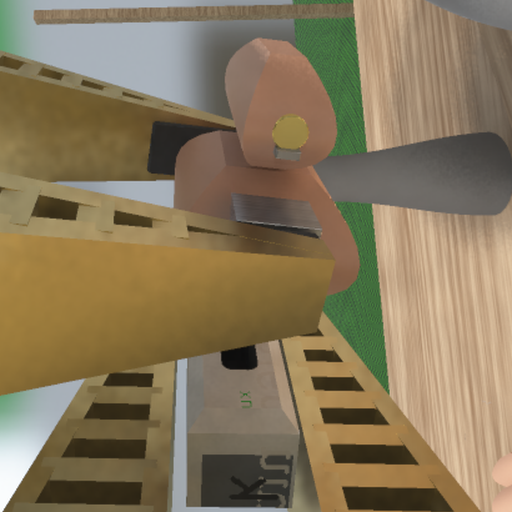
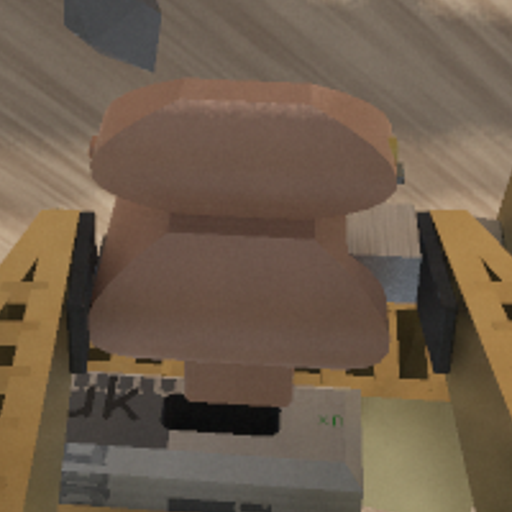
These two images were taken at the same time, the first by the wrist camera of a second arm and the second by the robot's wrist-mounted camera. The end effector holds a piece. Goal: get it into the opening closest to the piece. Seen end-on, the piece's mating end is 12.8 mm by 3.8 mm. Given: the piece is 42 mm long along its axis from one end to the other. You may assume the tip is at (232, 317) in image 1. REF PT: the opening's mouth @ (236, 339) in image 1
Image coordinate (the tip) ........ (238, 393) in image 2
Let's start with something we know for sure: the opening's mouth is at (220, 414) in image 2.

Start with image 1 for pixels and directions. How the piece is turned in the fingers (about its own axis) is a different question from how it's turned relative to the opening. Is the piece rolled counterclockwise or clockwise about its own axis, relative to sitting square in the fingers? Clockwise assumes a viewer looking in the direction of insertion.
clockwise
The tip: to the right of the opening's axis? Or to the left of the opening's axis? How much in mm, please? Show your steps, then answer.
Tip at (232, 317), opening at (236, 339)
Gap along the axis ≈ 5.6 mm
Pushed straight in, it lands at (230, 347)
Its miss has a component of 5.8 px left
Scale that way ≈ 6.29 px/mm
Offset = 5.8 / 6.29 = 0.9 mm
Answer: 0.9 mm left
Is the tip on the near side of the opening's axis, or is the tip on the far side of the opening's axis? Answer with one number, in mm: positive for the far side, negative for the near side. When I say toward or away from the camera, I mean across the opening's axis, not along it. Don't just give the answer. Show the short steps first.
Image 1: tip at (232, 317), opening at (236, 339)
Image 2: tip at (238, 393), opening at (220, 414)
Let g be the gap along the axis, d the offset away from image 1's camera, and s the offset to the right in image 1
s ≈ -0.9 mm
In image 1 it looks 3.1 mm out along the axis: 0.8 g + 0.6 d = 3.1
In image 2 it looks 2.0 mm across the axis (right is positive): -0.99 d + 0.16 s = 2.0
Solving: g = 5.5 mm, d = -2.2 mm
Answer: -2.2
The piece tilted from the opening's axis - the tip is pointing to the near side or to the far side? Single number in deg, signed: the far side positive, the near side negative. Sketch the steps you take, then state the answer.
Tip at (232, 317)
30 mm back along its center line: (264, 132)
If it were straight, that would be at (240, 131)
The difference has a component of 1.1 px to the far side
At about 2.13 px/mm, that's 1.1 / 2.13 = 0.5 mm
Its back end leans asin(0.5 / 30) = 1° that way, so its tip points to the near side
Answer: -1
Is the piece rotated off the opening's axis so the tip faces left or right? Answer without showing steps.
left
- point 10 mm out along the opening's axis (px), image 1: (239, 285)
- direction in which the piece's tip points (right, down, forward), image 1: [-0.12, 0.93, 0.35]
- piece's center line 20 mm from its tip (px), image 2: (241, 259)
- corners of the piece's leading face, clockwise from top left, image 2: (188, 379), (290, 385), (289, 407), (186, 401)
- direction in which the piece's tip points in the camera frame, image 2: [-0.01, 0.88, 0.48]
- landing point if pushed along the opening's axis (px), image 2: (237, 423)
